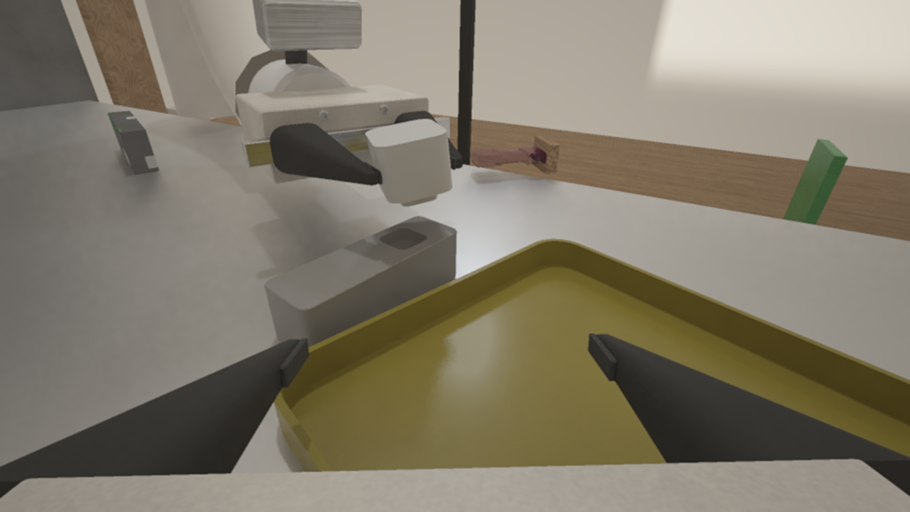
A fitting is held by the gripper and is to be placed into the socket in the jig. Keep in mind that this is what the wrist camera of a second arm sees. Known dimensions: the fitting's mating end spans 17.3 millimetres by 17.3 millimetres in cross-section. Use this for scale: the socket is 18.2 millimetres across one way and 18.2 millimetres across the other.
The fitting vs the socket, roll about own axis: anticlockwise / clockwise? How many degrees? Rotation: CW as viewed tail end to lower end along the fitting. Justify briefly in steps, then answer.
Across its lower end, its midline runs from (399, 201) to (433, 193)
Matched to the socket, that would run from (404, 204) to (428, 191)
So it's rolled about 33° clockwise
Answer: Clockwise, 33°
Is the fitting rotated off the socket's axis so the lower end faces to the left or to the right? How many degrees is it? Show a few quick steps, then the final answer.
Lower end at (417, 197)
30 mm back along its center line: (404, 133)
If it were straight, that would be at (415, 132)
The difference has a component of 10.6 px to the left
At about 2.33 px/mm, that's 10.6 / 2.33 = 4.5 mm
Its tail end leans asin(4.5 / 30) = 9° that way, so its lower end points to the right
Answer: Right, 9°
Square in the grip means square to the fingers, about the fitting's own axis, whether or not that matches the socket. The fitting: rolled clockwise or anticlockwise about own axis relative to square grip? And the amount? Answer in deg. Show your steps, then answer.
Across its lower end, its midline runs from (399, 201) to (433, 193)
Square in the fingers, that would run from (401, 203) to (431, 192)
So it's rolled about 17° clockwise
Answer: Clockwise, 17°
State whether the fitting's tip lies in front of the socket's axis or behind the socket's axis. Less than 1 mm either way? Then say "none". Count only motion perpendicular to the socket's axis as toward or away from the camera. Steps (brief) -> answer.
Lower end at (417, 197), socket at (403, 238)
Gap along the axis ≈ 17.8 mm
Pushed straight in, it lands at (417, 232)
Its miss has a component of 5.9 px away from the viewer
Scale that way ≈ 0.92 px/mm
Offset = 5.9 / 0.92 = 6.4 mm
Answer: Behind
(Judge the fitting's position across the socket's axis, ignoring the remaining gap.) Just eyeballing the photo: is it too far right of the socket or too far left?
It's too far right.
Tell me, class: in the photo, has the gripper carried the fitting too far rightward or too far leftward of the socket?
It has carried it too far rightward.
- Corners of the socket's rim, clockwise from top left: (375, 239), (403, 226), (430, 237), (403, 251)
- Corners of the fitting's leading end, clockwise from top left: (396, 196), (429, 188), (438, 199), (403, 208)
